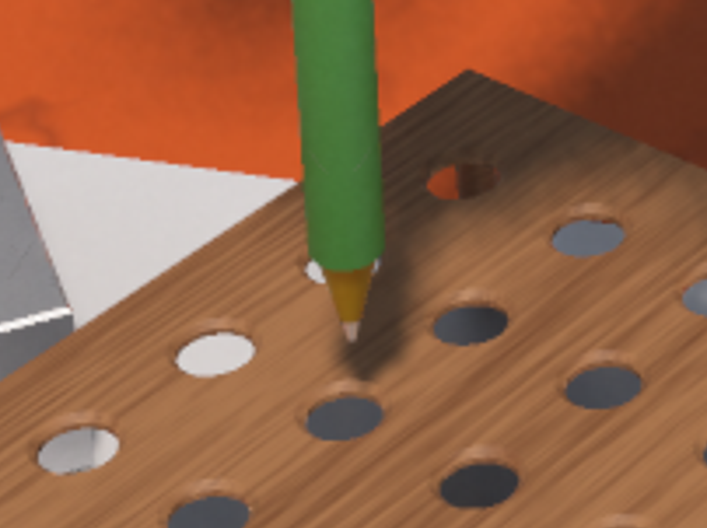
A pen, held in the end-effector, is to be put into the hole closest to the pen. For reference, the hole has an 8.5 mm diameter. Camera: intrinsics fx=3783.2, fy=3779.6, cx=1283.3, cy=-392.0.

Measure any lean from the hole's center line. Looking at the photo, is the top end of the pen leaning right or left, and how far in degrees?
Right, 2°

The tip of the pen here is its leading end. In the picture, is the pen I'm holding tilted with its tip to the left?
Yes

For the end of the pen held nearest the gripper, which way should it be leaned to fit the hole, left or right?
left

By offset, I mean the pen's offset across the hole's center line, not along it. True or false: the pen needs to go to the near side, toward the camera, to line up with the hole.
False

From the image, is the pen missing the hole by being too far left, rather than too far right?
No

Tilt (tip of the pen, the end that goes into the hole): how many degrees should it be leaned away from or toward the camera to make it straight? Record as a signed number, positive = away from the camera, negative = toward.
-7°
